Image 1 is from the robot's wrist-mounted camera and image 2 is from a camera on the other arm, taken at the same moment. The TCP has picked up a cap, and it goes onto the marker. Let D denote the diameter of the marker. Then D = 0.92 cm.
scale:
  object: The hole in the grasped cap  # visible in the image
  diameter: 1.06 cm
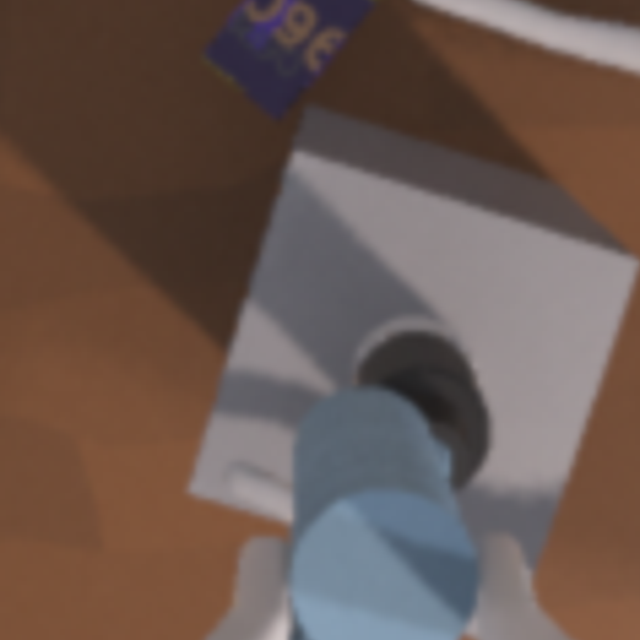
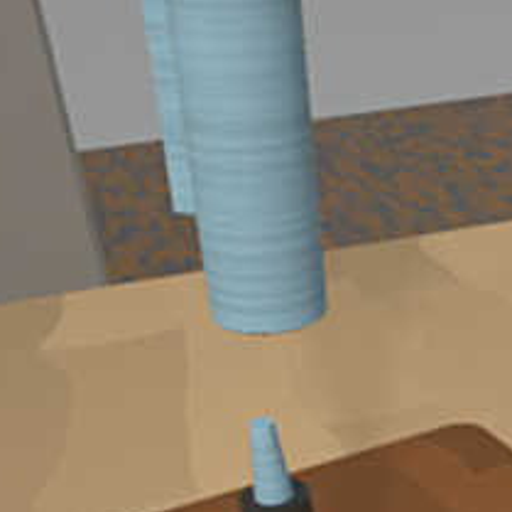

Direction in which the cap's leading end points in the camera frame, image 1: [-0.08, -0.14, 0.99]
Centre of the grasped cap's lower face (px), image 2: (269, 313)
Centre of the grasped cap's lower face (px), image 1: (363, 455)
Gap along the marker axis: 9.5 mm
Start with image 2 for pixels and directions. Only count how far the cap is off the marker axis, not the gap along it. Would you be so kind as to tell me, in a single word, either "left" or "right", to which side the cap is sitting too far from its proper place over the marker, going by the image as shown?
right
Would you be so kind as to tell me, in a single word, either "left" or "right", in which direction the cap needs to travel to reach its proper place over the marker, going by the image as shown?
left
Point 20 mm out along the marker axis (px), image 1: (441, 530)
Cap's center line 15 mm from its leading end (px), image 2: (254, 177)
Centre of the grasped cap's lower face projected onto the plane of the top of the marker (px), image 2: (282, 390)
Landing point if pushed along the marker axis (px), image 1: (362, 435)
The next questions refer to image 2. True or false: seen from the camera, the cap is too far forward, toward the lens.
False
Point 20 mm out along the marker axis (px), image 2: (228, 245)
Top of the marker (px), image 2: (261, 422)
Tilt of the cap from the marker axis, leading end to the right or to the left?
Left
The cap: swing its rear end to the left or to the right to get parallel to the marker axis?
Left
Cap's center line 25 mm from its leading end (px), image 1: (371, 504)
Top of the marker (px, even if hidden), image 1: (432, 481)
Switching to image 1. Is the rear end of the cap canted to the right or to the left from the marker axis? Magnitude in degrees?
1 degree right
